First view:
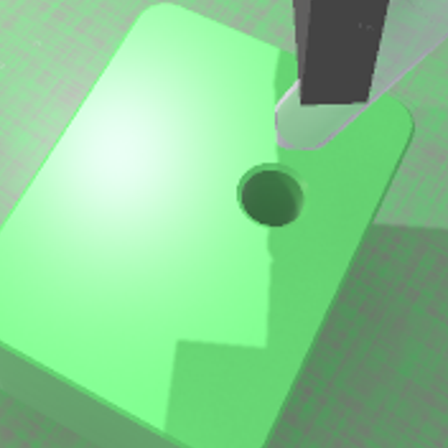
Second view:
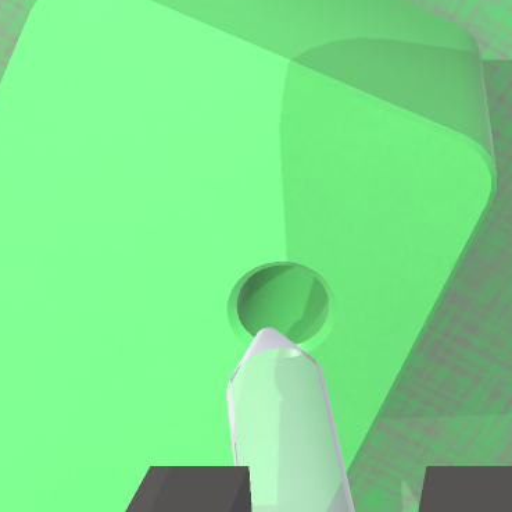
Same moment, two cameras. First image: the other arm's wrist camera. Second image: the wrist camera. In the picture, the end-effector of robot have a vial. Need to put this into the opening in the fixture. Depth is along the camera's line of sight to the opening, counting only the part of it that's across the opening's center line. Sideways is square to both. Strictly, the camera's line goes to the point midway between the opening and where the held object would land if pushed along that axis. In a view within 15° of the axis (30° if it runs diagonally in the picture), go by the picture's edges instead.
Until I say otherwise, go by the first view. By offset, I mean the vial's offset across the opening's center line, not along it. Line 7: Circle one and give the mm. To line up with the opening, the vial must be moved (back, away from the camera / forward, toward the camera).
Forward, toward the camera, 3.5 mm
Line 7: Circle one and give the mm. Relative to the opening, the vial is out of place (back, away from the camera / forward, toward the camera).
Back, away from the camera, 3.5 mm
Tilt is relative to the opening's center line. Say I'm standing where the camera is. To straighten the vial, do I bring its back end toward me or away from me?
Away
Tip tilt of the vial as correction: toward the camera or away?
As correction, the tip should be tilted 1.7° toward the camera.
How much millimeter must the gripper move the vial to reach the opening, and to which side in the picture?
1.2 mm to the right
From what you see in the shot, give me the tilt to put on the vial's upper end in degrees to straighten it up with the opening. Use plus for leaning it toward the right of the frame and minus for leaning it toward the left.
-13.2°
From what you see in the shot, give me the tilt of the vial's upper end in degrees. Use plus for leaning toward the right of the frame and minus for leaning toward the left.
13.2°
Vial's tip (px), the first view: [283, 141]
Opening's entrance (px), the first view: [273, 195]
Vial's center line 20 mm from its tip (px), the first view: [338, 86]
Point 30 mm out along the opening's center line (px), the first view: [306, 101]
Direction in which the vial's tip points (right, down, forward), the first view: [-0.16, 0.33, 0.93]
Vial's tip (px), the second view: [267, 337]
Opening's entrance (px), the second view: [282, 310]
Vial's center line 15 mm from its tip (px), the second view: [284, 434]
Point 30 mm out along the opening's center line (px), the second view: [245, 482]
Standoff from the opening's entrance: 11.8 mm
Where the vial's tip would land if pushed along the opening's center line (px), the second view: [280, 280]
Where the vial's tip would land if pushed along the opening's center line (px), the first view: [272, 175]
